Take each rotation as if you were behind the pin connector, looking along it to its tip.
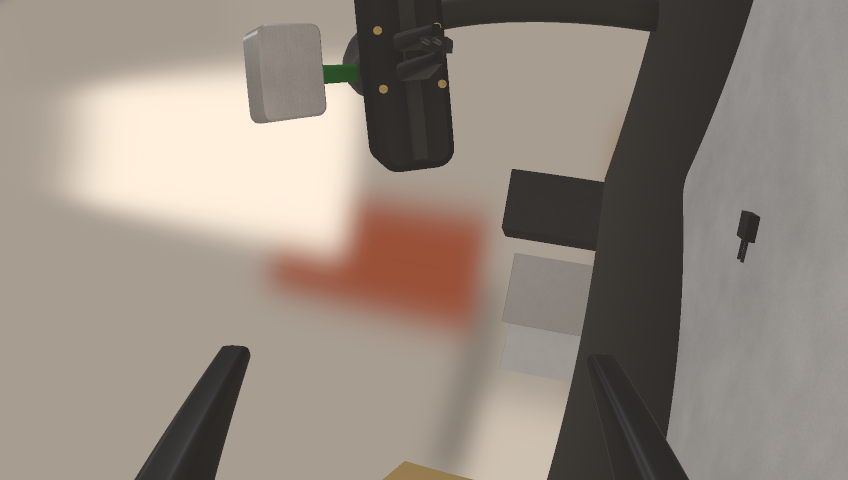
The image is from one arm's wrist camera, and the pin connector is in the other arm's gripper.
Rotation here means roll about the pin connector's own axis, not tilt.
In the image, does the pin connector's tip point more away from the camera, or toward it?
toward
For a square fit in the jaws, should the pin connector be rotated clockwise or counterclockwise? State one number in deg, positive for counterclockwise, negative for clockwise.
-7
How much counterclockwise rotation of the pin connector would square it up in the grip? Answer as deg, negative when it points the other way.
-7
